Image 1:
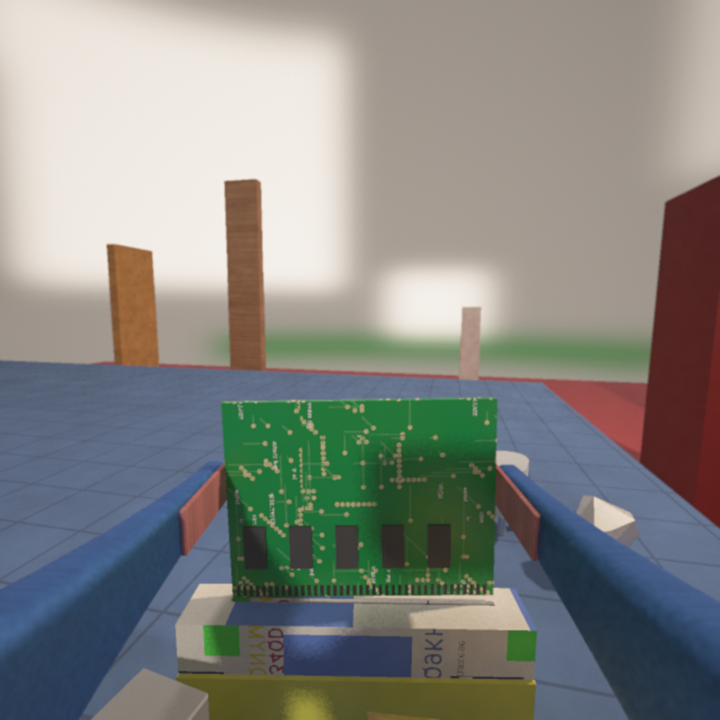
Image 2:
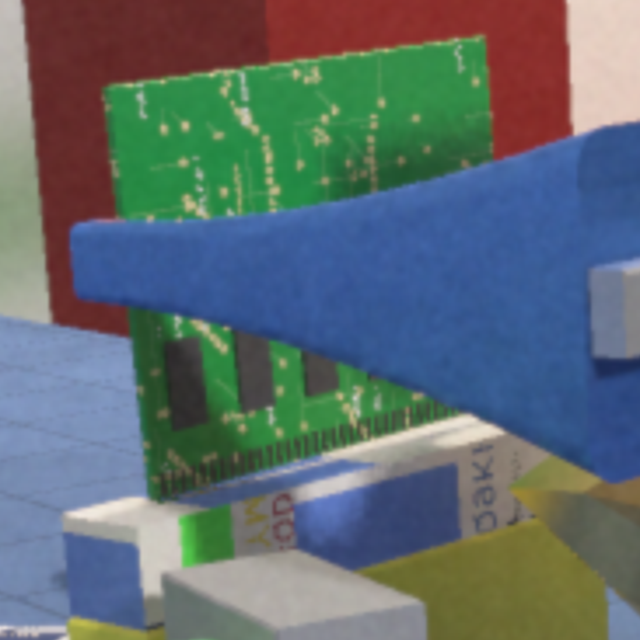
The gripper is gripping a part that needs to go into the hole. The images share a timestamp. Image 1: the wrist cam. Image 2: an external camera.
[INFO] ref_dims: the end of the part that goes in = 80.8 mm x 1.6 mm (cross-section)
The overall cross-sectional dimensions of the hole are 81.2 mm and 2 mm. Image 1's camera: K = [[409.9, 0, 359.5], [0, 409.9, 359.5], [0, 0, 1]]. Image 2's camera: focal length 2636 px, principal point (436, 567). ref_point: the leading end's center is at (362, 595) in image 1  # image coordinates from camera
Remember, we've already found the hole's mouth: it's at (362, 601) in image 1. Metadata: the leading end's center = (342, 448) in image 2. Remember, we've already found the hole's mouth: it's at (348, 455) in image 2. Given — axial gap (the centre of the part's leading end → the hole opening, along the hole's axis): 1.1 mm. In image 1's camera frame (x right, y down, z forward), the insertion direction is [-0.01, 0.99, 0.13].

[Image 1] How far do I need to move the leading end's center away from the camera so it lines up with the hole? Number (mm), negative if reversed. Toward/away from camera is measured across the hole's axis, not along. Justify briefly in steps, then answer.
Image 1: leading end at (362, 595), hole at (362, 601)
Image 2: leading end at (342, 448), hole at (348, 455)
Let g be the gap along the axis, d the offset away from image 1's camera, and s the offset to the right in image 1
s ≈ 0.0 mm
In image 1 it looks 1.7 mm out along the axis: 0.79 g + 0.61 d = 1.7
In image 2 it looks -0.9 mm across the axis (right is positive): -0.7 d + 0.72 s = -0.9
Solving: g = 1.2 mm, d = 1.3 mm
=> -1.3

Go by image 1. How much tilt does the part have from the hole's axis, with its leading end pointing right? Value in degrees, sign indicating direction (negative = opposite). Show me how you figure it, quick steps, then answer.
Leading end at (362, 595)
50 mm back along its center line: (359, 439)
If it were straight, that would be at (363, 439)
The difference has a component of 4.1 px left
At about 3.37 px/mm, that's 4.1 / 3.37 = 1.2 mm
Its tail end leans asin(1.2 / 50) = 1° that way, so its leading end points right
=> 1

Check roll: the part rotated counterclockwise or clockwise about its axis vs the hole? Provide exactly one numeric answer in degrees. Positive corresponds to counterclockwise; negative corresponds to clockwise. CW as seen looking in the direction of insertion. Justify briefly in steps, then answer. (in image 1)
Across its leading end, its midline runs from (239, 595) to (486, 594)
Matched to the hole, that would run from (239, 595) to (486, 594)
So it's rolled about 0°
=> 0
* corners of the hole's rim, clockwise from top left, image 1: (237, 597), (488, 601), (490, 605), (235, 601)
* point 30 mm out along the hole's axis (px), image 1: (362, 509)
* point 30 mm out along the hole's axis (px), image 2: (336, 270)
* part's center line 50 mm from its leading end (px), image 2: (313, 137)
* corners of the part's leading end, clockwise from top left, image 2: (157, 498), (498, 403), (505, 403), (164, 499)
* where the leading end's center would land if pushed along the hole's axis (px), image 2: (342, 455)
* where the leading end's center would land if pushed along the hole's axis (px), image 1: (362, 598)
